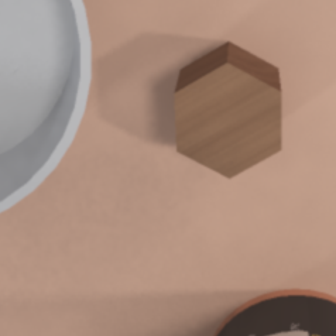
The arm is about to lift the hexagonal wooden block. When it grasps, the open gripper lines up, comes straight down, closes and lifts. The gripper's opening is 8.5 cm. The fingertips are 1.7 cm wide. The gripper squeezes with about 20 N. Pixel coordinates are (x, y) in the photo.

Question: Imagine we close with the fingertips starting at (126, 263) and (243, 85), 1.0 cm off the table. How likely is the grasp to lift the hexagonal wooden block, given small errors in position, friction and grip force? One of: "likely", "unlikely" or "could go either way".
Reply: unlikely
